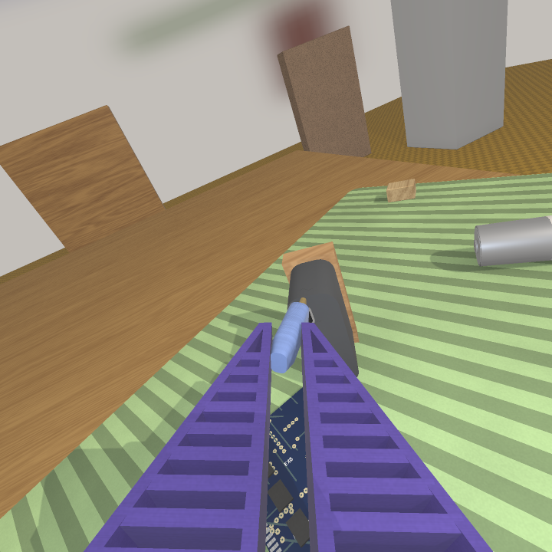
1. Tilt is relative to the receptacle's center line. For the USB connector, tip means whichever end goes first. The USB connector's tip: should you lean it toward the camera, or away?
toward
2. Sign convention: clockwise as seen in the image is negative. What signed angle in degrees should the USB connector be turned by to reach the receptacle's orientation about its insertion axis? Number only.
18
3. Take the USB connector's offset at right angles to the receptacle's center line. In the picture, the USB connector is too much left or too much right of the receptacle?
Too much left
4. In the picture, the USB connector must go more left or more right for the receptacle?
More right
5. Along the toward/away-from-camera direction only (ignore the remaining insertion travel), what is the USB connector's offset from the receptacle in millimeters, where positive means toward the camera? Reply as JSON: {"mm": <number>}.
{"mm": 7.6}
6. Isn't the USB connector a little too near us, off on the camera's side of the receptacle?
Yes
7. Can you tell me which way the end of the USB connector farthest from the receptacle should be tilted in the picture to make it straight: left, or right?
Right
